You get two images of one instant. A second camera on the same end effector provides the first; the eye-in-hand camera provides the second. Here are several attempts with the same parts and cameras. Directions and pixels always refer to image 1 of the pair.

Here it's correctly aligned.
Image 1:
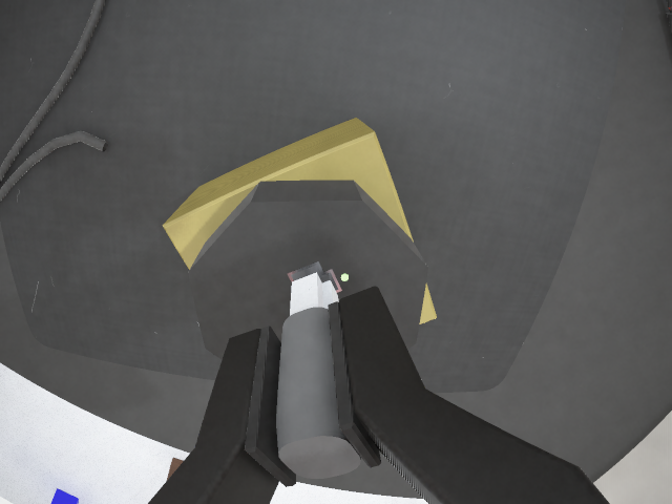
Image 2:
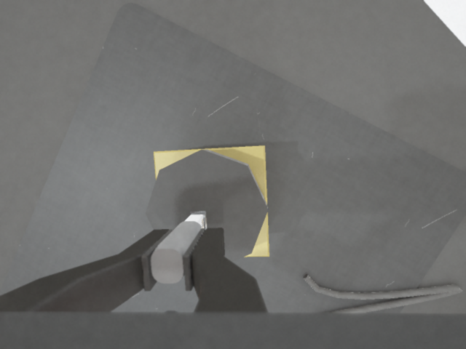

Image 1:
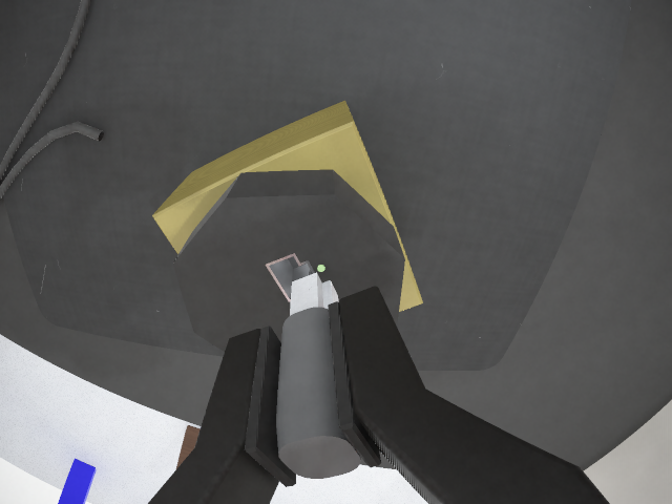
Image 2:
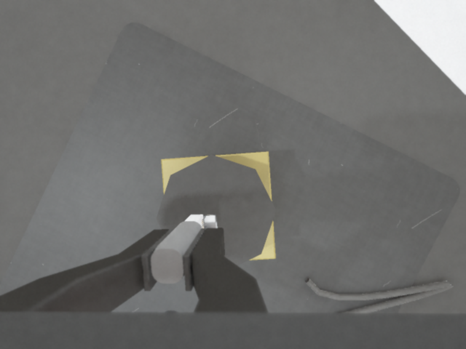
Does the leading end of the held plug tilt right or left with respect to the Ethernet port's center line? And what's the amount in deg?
2° left
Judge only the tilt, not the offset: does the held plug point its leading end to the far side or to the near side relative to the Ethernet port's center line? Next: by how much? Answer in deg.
5° to the far side
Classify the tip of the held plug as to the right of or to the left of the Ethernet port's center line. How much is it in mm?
6.0 mm right
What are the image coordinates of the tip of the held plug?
(313, 294)
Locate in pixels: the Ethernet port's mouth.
(291, 278)
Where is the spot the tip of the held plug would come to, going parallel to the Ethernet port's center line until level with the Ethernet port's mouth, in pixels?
(314, 279)

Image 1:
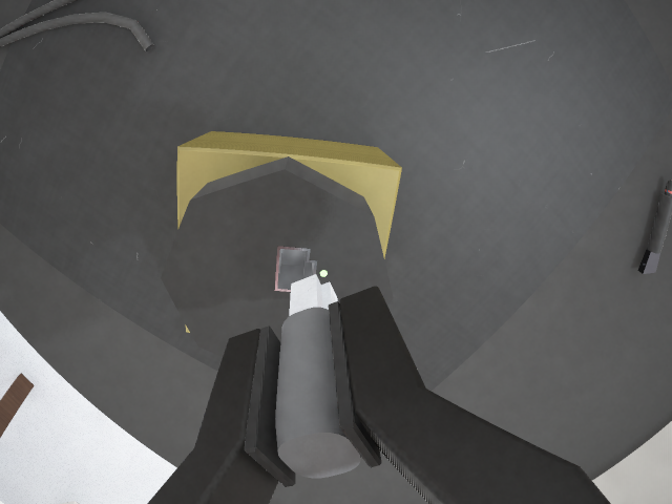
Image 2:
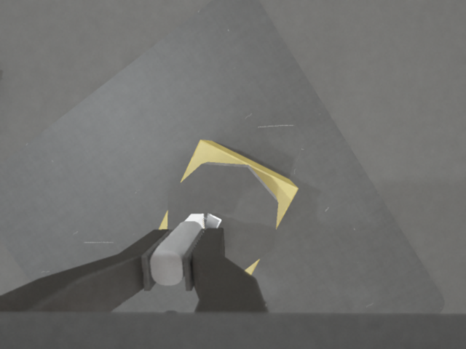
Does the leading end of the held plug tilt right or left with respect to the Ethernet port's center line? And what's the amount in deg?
0°
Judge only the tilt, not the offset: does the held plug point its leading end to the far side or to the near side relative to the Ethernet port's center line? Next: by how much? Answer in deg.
0°
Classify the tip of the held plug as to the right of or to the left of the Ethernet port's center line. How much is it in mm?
5.6 mm right
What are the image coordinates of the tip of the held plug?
(313, 296)
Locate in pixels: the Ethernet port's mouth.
(292, 270)
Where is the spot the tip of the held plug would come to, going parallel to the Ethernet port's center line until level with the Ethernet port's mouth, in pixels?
(312, 278)

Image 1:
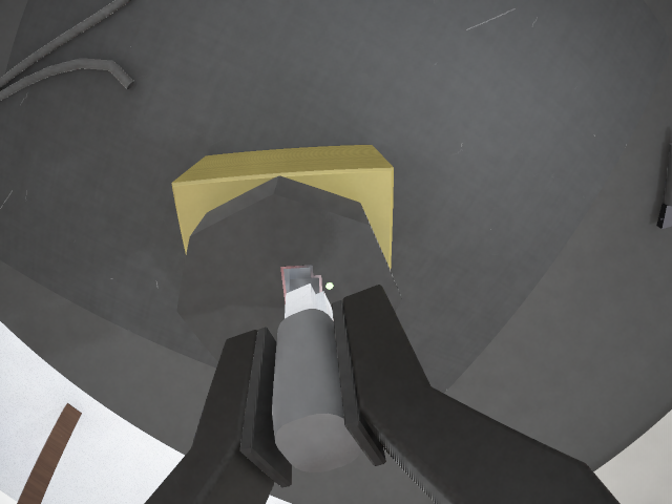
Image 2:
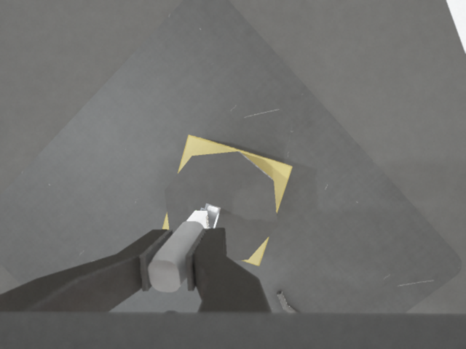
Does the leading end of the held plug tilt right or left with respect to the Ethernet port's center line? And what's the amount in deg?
1° left
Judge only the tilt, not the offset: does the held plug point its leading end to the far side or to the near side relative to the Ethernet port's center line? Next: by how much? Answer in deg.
9° to the far side
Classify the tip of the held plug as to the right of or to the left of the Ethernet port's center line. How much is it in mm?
2.5 mm right
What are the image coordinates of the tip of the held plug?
(307, 307)
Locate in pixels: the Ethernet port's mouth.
(298, 287)
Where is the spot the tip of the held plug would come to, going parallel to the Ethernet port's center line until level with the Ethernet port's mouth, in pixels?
(307, 286)
